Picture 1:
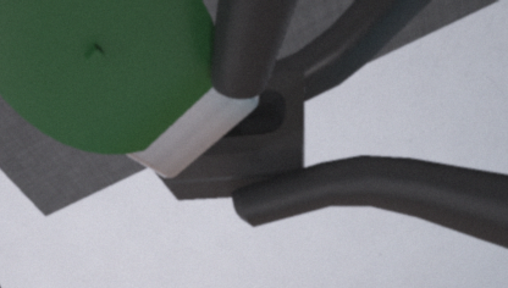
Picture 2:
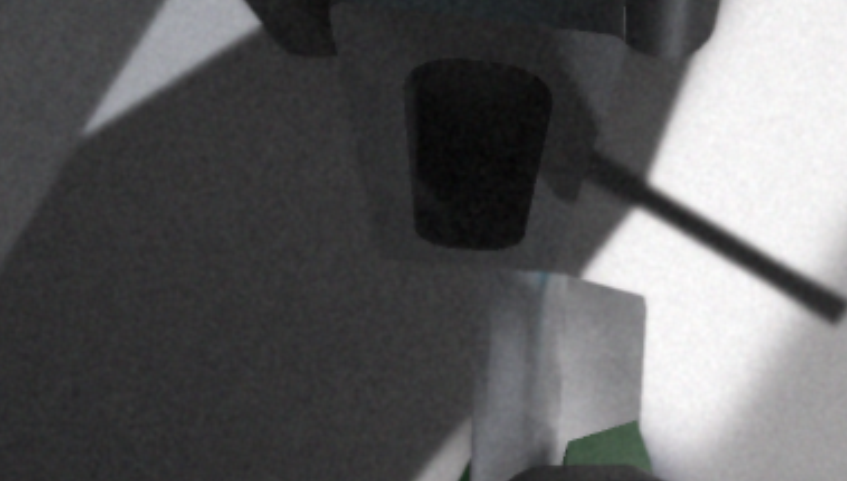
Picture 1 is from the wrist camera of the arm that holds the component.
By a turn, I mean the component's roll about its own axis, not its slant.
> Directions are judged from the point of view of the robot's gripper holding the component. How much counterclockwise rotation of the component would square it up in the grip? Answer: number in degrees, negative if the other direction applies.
-25
